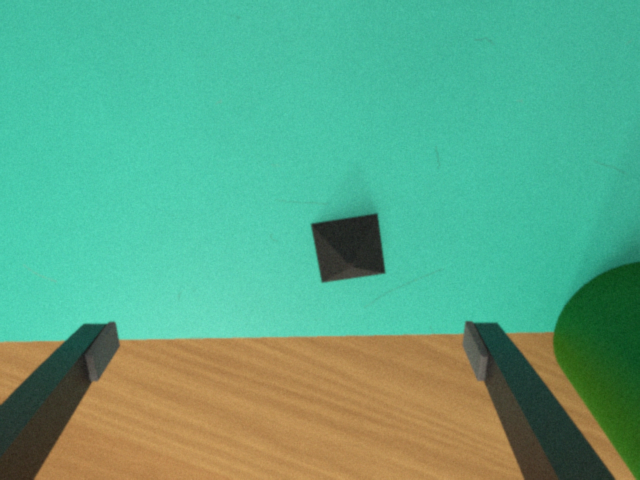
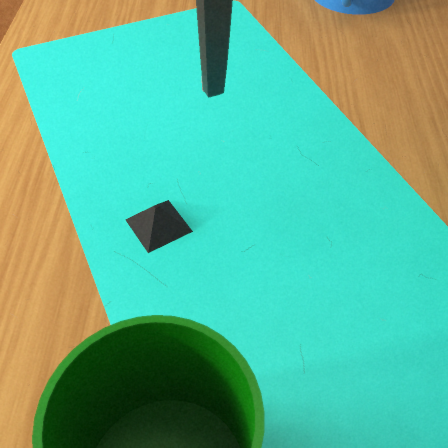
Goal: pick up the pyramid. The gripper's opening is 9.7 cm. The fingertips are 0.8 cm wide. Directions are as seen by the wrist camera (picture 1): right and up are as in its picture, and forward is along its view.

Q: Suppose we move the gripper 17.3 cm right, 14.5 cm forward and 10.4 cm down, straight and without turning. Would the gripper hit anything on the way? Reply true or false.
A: true

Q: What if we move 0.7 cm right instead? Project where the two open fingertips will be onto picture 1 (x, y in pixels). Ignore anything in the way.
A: (143, 331) and (488, 331)
